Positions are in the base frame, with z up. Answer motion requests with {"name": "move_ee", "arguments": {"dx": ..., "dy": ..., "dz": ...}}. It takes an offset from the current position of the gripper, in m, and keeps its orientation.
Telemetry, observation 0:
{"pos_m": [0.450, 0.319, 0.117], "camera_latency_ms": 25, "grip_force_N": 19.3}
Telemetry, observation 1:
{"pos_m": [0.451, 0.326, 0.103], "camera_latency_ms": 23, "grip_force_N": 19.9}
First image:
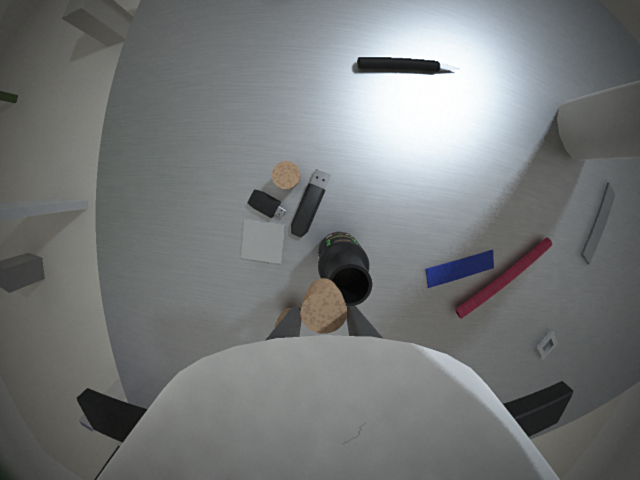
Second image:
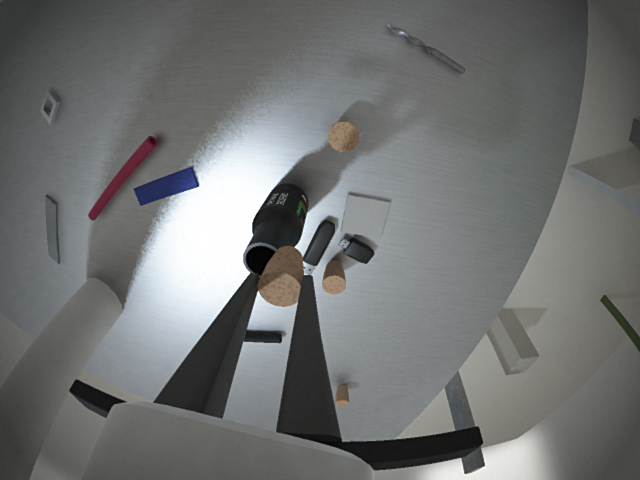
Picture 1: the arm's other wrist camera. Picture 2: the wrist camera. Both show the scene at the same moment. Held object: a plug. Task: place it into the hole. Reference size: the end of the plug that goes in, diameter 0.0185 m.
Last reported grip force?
19.9 N

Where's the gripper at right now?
[0.451, 0.326, 0.103]

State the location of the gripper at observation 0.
[0.450, 0.319, 0.117]
